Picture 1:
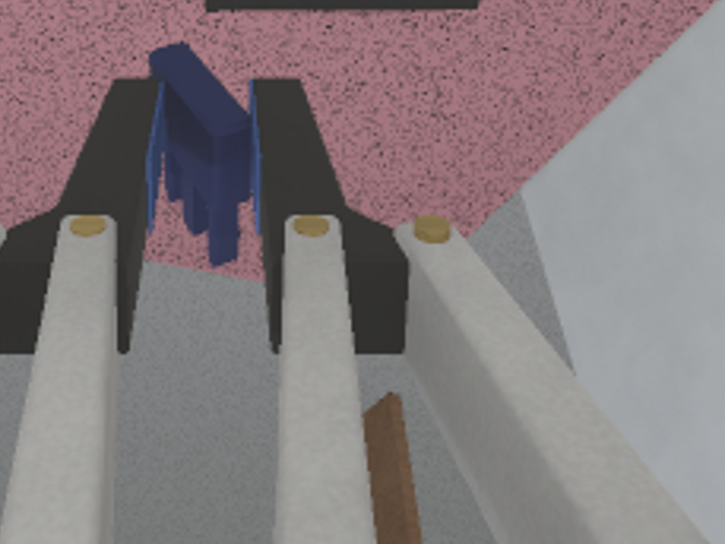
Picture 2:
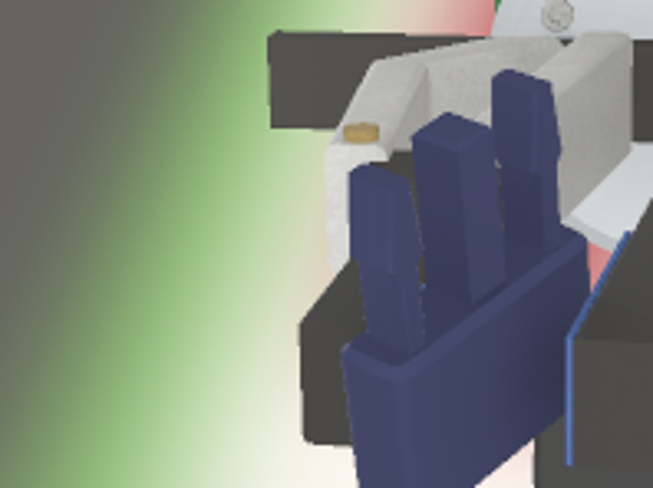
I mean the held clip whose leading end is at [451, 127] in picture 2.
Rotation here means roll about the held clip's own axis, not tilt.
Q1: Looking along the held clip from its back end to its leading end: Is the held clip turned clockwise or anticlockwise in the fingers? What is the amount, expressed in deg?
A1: anticlockwise, 28°

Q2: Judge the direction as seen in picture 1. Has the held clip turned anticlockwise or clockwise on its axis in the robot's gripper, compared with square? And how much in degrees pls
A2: anticlockwise, 28°
